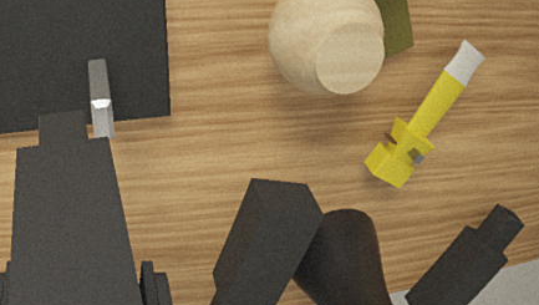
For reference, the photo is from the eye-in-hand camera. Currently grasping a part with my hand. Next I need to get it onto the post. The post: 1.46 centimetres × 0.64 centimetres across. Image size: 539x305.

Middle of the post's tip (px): (103, 123)
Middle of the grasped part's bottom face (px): (65, 143)
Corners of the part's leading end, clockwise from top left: (38, 115), (84, 109), (91, 170), (48, 175)
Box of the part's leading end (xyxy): [38, 109, 91, 175]
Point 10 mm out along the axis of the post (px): (104, 140)
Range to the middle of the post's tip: 16.8 cm
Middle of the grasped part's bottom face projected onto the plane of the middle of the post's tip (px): (66, 125)
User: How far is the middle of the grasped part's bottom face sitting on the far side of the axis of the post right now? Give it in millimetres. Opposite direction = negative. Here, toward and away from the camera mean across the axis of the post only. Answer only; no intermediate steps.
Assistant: 0.3
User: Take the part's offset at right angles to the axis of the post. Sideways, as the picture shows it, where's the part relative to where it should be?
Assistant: Too far left
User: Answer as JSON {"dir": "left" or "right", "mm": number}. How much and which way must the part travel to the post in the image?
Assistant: {"dir": "right", "mm": 11.5}
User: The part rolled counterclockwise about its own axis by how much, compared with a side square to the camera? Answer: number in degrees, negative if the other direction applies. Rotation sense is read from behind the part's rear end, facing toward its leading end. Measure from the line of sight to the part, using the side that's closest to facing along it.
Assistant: 3
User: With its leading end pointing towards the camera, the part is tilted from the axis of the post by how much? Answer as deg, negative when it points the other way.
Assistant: 0
